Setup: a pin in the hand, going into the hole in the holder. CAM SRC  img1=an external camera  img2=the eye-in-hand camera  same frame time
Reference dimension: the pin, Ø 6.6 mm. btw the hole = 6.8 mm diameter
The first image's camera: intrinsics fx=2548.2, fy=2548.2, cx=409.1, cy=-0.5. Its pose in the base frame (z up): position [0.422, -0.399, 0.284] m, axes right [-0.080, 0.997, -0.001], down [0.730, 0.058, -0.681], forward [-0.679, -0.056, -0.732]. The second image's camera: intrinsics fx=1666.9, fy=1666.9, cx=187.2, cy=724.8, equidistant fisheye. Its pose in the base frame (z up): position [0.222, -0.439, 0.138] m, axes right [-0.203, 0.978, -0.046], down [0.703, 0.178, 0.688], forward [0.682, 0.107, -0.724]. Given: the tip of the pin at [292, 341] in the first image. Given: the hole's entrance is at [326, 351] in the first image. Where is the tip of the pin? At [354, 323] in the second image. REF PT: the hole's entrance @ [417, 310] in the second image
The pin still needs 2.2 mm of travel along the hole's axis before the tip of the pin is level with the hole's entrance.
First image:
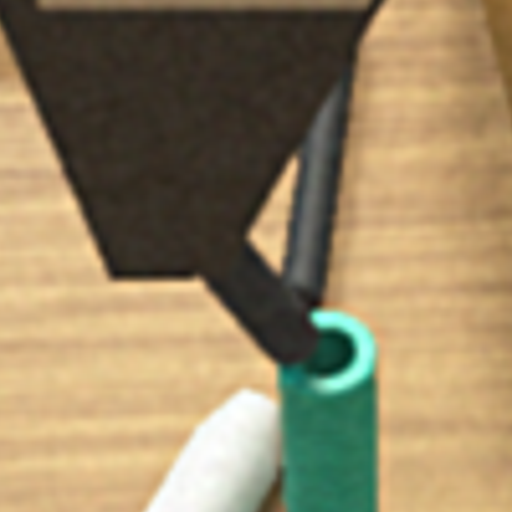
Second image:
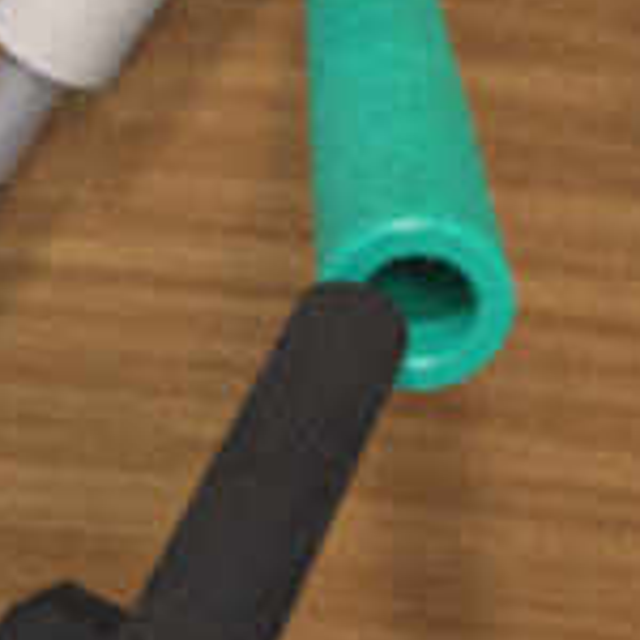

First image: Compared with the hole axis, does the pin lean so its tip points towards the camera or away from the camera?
away
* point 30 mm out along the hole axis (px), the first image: [318, 176]
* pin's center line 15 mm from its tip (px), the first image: [244, 283]
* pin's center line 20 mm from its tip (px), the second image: [228, 579]
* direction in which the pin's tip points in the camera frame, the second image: [0.35, -0.74, 0.57]
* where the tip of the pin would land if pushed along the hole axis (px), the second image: [352, 303]
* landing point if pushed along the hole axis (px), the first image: [293, 352]
